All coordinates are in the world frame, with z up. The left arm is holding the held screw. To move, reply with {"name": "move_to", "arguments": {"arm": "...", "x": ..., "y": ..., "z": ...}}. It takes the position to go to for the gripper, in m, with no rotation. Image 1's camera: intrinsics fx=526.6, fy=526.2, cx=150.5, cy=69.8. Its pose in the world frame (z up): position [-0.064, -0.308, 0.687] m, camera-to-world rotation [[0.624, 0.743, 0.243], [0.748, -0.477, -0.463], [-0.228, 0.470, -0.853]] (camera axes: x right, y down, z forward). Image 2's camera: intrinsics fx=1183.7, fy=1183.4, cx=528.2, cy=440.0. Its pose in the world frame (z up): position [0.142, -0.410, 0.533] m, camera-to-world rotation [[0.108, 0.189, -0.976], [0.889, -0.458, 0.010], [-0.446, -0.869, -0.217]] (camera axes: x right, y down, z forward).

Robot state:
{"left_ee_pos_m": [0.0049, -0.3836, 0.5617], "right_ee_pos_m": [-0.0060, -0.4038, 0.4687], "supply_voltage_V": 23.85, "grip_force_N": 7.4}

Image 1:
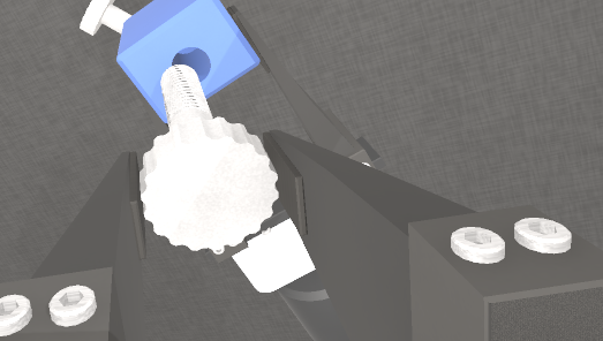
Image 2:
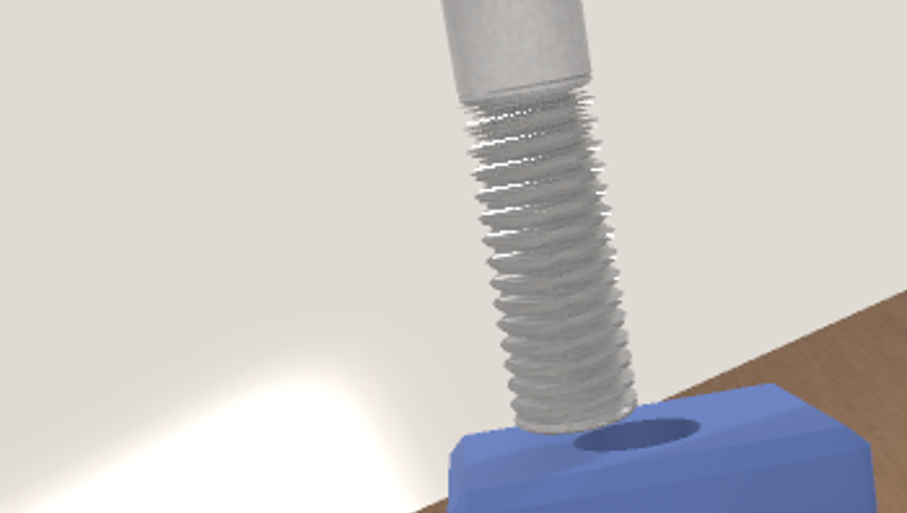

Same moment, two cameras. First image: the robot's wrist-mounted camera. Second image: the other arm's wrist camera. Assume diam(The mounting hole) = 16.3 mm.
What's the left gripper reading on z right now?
0.5617

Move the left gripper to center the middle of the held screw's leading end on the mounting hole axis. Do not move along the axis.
{"name": "move_to", "arguments": {"arm": "left", "x": 0.0040, "y": -0.3767, "z": 0.5595}}

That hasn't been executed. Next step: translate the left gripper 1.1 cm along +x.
{"name": "move_to", "arguments": {"arm": "left", "x": 0.0159, "y": -0.3836, "z": 0.5617}}
